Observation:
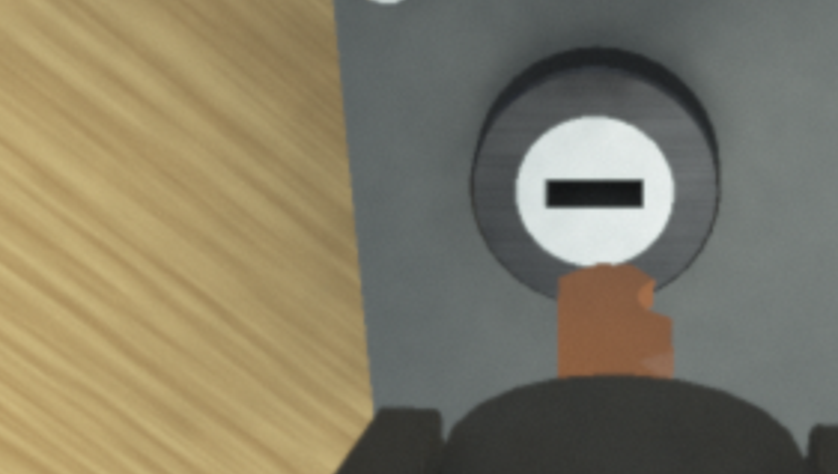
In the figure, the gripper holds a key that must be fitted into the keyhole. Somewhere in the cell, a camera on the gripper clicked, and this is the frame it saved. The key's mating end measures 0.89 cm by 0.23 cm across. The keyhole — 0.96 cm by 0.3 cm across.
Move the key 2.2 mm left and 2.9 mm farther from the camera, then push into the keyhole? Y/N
No. Tilt the key's tail end 3 deg left, pivoting on its tip. Turn it 2 deg counterclockwise, as seen from its tail end. Then make that move, and slide it straight in.
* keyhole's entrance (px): (594, 193)
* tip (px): (612, 276)
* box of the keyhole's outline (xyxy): [544, 178, 644, 208]
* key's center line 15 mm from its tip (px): (616, 361)
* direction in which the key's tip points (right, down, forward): [0.02, -0.58, 0.81]
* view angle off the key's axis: 25 deg
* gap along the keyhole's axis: 24.4 mm
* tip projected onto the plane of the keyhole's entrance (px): (619, 165)
